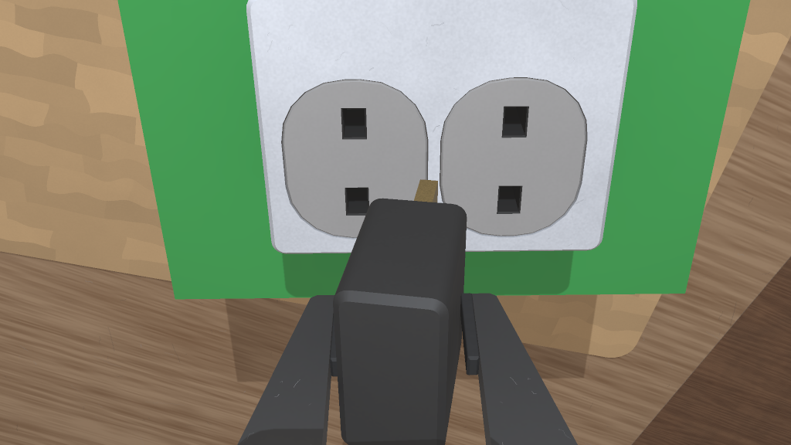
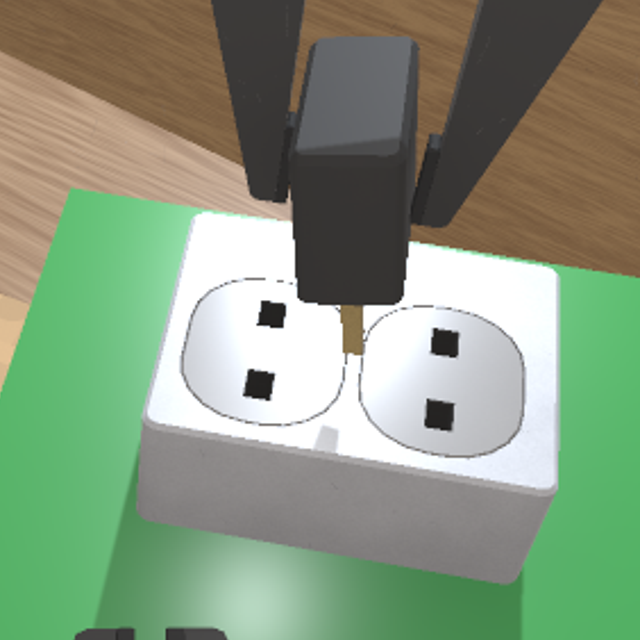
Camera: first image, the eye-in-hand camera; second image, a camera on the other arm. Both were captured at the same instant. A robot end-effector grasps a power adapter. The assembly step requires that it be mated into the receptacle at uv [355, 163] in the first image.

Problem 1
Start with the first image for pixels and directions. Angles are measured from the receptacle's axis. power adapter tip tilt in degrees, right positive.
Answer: 10

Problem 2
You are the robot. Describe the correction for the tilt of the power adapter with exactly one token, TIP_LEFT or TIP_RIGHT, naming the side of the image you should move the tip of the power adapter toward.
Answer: TIP_LEFT

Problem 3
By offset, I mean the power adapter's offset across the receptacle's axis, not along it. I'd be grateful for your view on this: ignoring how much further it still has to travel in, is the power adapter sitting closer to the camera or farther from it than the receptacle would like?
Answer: farther

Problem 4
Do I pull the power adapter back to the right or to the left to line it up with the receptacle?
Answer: left

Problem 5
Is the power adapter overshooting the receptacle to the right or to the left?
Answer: right
